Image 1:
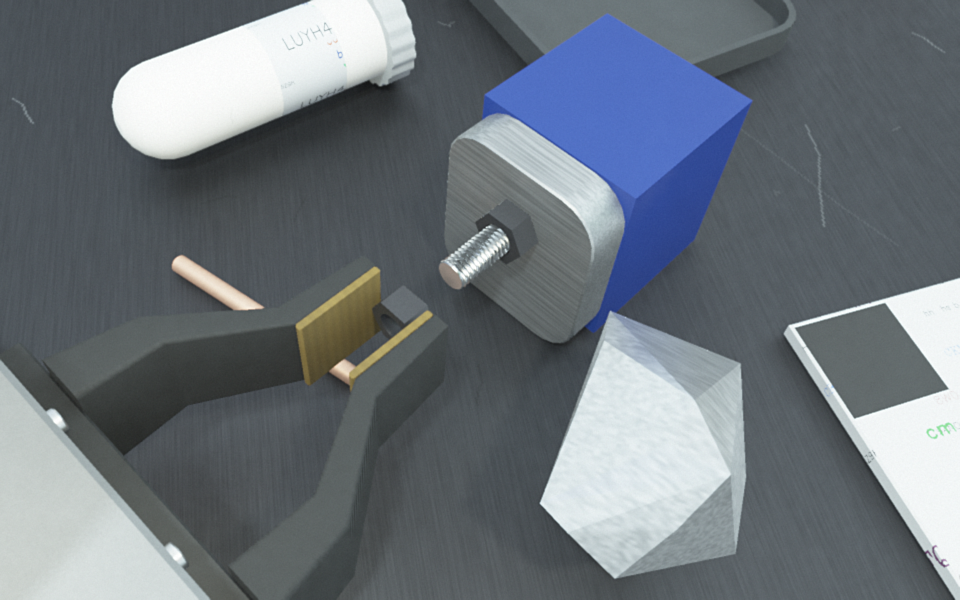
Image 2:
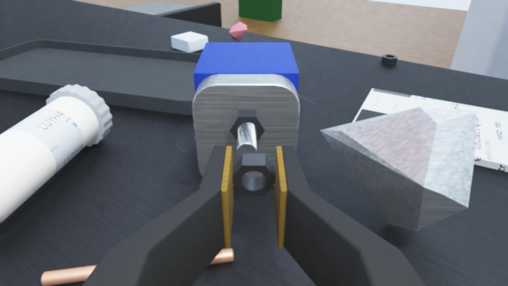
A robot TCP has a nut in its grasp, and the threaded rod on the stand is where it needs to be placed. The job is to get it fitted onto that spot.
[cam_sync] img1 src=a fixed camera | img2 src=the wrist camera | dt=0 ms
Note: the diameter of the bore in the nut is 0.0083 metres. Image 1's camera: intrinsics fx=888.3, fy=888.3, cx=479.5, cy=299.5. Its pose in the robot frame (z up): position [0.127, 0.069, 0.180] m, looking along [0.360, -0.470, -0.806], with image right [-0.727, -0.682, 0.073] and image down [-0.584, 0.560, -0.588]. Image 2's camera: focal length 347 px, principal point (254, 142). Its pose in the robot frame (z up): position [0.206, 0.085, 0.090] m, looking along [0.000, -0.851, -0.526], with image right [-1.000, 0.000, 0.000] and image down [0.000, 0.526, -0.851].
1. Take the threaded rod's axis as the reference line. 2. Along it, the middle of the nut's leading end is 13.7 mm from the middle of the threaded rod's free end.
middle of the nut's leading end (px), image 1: (416, 311)
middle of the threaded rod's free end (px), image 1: (450, 276)
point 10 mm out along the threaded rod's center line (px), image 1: (419, 300)
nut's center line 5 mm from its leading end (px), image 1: (399, 324)
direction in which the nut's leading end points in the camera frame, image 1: [0.70, -0.57, 0.43]
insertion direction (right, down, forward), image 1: [0.68, -0.56, 0.47]
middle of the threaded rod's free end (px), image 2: (246, 151)
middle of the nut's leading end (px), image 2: (254, 168)
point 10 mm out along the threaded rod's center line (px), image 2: (246, 167)
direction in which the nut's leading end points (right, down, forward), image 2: [0.02, -0.56, 0.83]
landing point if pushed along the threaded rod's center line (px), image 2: (254, 146)
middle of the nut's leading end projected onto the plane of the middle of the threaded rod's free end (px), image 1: (459, 277)
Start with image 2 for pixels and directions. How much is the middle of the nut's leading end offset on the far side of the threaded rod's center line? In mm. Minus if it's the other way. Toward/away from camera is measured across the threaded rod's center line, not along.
-2.4
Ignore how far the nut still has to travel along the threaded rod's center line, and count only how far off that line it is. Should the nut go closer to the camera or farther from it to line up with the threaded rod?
Farther
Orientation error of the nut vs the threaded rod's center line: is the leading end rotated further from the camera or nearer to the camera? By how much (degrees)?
2 deg nearer
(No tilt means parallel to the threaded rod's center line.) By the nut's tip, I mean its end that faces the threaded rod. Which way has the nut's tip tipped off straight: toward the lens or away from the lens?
Toward the lens, by 2°.
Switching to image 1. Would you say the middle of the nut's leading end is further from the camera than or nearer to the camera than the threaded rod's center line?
nearer
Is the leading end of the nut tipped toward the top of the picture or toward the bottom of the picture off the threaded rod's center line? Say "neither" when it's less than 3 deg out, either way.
neither
